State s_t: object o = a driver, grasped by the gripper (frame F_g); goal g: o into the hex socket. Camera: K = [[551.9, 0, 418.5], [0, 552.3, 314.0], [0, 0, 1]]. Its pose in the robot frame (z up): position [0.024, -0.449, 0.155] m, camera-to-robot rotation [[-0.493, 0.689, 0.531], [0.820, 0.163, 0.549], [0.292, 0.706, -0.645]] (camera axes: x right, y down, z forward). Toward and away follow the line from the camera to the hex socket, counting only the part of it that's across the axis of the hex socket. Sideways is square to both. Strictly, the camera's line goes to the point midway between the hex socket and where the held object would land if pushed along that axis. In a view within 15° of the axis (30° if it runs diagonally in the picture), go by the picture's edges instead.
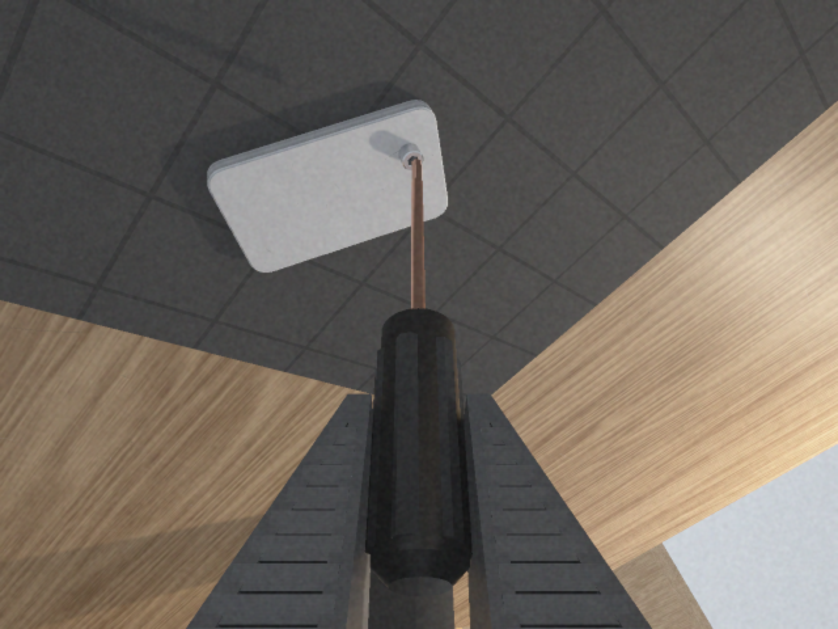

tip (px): [416, 162]
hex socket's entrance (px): [413, 161]
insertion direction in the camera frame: [-0.29, -0.71, 0.65]
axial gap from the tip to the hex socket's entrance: 6.6 mm
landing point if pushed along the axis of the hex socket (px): [410, 151]
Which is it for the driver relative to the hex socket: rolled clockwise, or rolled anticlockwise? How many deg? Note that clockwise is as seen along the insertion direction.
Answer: Can't tell exactly from this view: somewhere between 30° clockwise and 5° anticlockwise. I'd look again from closer, or from another side.
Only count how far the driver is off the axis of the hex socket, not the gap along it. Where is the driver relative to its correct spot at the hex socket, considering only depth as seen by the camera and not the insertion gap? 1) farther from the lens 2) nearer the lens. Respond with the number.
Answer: 2
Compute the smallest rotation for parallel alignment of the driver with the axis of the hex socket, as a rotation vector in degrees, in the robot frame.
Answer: [-14, -9, 0]
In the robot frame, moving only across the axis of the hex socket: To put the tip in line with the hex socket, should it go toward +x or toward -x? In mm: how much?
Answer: 2.6 mm +x
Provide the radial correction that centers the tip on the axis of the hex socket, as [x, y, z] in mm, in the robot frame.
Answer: [2.6, 2.5, 0.0]
